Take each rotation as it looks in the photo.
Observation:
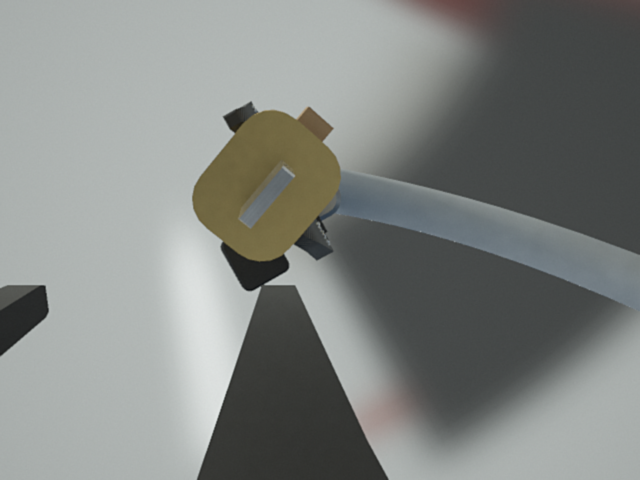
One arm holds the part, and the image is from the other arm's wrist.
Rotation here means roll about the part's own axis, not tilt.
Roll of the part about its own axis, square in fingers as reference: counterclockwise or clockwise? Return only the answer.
Counterclockwise

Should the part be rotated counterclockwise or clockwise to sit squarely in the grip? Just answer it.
Clockwise
